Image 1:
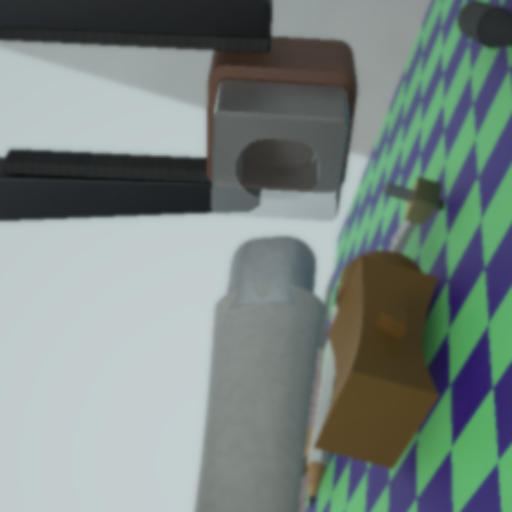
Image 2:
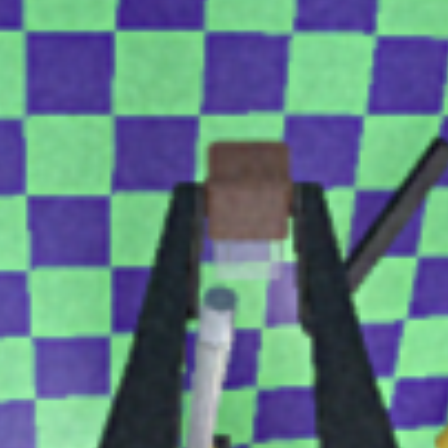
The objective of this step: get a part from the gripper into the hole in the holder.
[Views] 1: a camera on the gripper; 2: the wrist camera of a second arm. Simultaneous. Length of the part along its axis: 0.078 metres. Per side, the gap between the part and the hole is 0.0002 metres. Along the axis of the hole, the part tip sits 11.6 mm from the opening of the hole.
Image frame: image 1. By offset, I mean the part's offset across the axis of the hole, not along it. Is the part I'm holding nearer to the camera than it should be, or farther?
It's farther than it should be.
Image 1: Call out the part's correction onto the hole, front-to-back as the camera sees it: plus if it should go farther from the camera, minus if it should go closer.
-6 mm
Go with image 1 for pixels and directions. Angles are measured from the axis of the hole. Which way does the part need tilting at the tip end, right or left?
Left
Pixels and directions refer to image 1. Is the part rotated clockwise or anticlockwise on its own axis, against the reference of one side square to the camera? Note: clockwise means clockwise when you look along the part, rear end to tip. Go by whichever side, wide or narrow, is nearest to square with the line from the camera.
anticlockwise
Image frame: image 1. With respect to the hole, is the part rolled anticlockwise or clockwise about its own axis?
anticlockwise
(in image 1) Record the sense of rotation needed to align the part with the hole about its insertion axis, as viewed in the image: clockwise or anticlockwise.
clockwise
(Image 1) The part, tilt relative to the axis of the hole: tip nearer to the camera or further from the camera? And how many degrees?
8° nearer
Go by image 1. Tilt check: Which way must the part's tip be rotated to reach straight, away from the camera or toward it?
The tip must be rotated 8° away from the camera.
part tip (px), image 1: (274, 260)
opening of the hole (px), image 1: (277, 170)
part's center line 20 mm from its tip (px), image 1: (261, 376)
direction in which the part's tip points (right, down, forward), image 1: [0.10, -0.80, 0.59]
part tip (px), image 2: (220, 298)
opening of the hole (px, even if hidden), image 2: (248, 256)
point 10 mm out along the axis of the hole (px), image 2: (248, 293)
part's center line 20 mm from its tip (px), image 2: (210, 367)
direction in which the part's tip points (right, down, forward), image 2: [0.13, -0.86, -0.49]
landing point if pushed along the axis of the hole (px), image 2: (219, 256)
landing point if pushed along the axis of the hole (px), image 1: (275, 214)
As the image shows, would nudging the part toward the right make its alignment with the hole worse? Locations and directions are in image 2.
No
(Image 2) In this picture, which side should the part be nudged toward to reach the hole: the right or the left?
It should be nudged toward the right.
